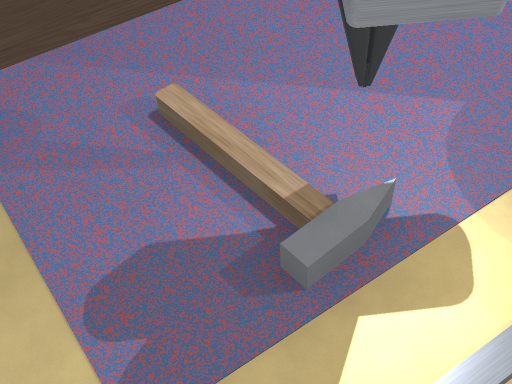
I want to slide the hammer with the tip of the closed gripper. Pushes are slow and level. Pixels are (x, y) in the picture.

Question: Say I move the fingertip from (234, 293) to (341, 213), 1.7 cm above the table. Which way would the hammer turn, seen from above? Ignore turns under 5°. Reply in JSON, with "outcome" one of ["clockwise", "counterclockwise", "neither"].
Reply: {"outcome": "counterclockwise"}
